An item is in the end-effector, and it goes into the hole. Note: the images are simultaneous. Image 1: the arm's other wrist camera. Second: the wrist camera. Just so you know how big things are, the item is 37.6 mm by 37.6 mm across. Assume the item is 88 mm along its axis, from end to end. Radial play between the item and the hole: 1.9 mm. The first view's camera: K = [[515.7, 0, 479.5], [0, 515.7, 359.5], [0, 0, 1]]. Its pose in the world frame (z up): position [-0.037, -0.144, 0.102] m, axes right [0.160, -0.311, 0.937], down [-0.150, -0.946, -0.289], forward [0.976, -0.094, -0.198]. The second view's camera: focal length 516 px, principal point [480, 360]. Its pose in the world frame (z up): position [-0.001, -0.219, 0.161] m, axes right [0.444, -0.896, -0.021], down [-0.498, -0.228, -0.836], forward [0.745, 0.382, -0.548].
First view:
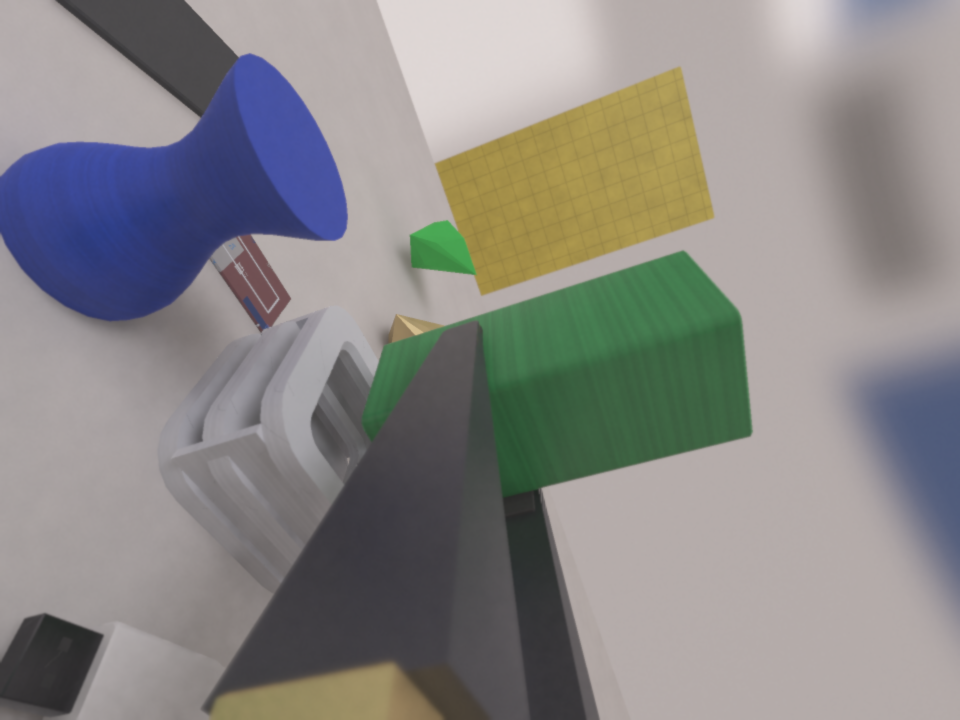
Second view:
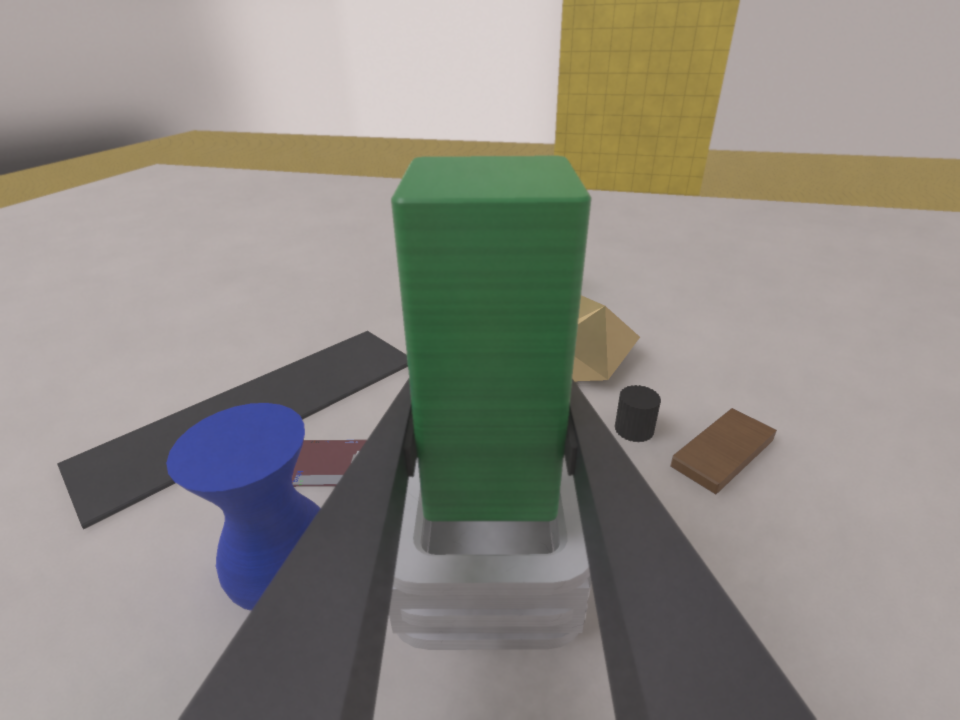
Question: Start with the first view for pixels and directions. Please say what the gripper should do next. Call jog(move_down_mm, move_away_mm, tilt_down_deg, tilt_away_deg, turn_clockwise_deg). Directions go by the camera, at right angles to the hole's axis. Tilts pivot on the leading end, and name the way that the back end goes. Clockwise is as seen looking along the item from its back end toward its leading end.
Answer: jog(-1.0, 1.2, 0, -1, 0)
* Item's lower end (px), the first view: [401, 428]
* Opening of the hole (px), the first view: [367, 434]
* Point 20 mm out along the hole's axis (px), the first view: [429, 416]
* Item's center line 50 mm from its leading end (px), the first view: [570, 380]
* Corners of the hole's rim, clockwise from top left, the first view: [349, 341], [406, 437], [387, 536], [311, 431]
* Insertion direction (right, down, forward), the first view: [-0.94, 0.29, 0.20]
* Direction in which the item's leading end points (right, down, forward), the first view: [-0.94, 0.28, 0.19]
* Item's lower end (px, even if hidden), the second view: [489, 473]
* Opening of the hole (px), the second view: [489, 494]
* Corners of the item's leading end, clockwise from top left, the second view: [435, 434], [543, 433], [556, 521], [424, 521]
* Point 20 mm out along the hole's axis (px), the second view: [489, 448]
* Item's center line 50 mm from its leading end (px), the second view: [489, 331]
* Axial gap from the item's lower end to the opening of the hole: 11.1 mm
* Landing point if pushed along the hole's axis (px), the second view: [490, 498]
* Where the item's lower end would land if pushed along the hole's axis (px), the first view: [366, 438]
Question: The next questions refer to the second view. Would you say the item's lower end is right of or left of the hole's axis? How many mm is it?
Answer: Right, 0.1 mm
